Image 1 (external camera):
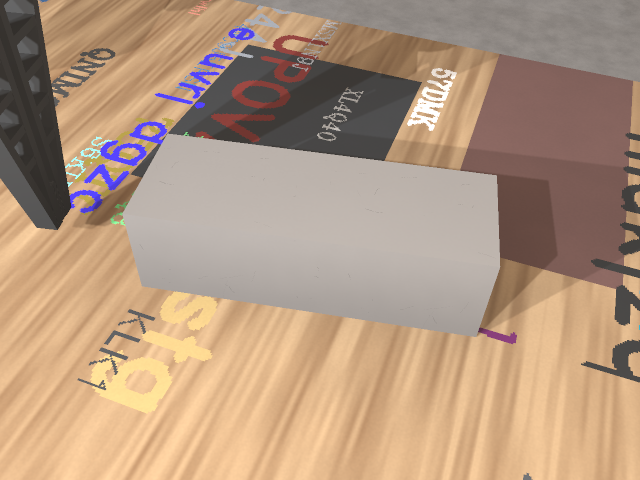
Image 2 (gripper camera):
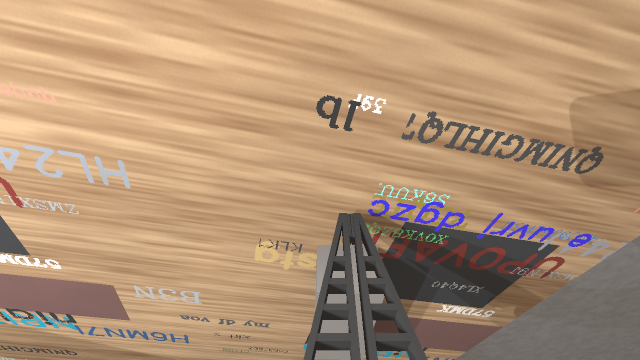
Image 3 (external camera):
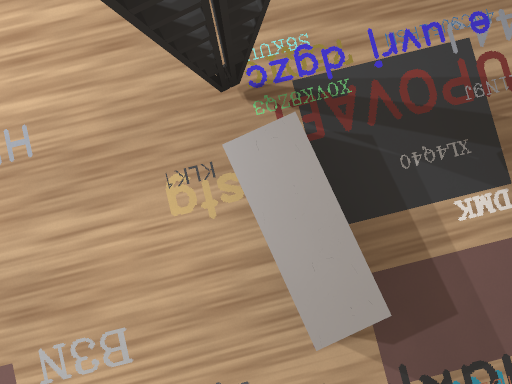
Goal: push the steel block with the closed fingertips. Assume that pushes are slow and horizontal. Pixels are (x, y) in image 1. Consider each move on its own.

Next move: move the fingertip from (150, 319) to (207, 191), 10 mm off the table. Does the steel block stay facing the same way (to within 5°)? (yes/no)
no

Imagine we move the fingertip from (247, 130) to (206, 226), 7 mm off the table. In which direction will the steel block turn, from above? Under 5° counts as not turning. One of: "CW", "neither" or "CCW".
CCW

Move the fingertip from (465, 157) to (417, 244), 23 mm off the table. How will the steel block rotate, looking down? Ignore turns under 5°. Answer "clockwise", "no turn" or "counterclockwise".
clockwise

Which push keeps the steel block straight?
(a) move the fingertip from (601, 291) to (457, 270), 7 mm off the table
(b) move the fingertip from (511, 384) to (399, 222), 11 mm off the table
(a)

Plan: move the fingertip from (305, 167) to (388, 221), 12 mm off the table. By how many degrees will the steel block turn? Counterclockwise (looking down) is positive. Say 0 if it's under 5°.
-15

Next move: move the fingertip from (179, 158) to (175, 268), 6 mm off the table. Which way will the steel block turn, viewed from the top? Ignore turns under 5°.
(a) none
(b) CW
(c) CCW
c

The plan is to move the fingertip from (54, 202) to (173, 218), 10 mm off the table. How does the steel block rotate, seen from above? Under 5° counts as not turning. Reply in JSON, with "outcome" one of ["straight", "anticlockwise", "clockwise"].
{"outcome": "straight"}

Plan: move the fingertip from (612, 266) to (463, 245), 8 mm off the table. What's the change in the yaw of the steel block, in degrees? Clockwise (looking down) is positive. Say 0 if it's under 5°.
0

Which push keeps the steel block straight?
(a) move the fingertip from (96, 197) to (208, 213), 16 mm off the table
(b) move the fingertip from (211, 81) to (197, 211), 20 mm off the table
(a)

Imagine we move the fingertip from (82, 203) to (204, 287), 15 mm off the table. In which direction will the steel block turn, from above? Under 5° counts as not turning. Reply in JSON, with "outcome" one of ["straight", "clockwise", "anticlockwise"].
{"outcome": "anticlockwise"}

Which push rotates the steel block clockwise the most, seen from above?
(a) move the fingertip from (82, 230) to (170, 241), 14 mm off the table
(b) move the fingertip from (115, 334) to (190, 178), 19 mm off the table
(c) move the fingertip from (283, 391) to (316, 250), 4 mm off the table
(b)
